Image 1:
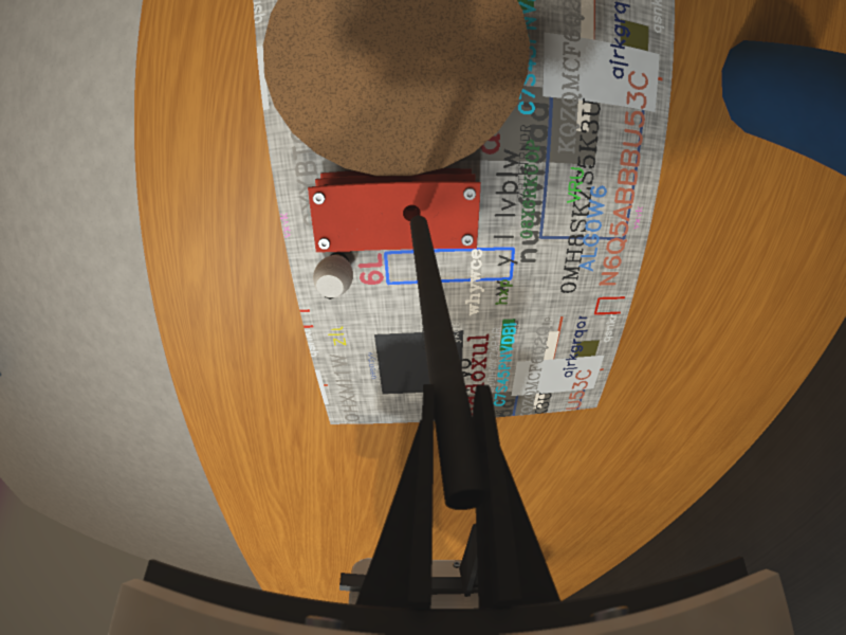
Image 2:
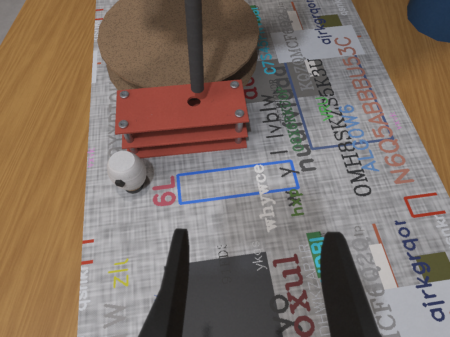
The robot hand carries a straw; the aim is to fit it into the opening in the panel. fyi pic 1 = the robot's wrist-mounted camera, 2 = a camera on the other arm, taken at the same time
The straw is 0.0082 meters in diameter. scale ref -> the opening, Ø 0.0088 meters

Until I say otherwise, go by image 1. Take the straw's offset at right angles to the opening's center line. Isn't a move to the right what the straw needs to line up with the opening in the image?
No
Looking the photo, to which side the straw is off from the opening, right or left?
Right
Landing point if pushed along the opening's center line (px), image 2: (198, 101)
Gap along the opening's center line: 13 mm
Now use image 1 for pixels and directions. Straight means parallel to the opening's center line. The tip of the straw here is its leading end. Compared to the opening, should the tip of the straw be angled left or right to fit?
Right.
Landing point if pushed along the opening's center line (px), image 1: (418, 214)
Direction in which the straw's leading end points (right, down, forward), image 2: [-0.04, 0.49, 0.87]
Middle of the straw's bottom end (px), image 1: (418, 223)
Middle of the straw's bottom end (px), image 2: (197, 88)
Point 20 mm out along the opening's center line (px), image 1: (412, 227)
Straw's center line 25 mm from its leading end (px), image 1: (422, 245)
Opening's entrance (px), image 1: (411, 213)
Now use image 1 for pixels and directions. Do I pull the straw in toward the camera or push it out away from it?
Pull it in toward the camera, 1 mm.
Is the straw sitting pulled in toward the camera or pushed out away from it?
Pushed out away from the camera, 1 mm.
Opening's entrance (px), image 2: (194, 101)
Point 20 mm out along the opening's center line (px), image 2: (191, 79)
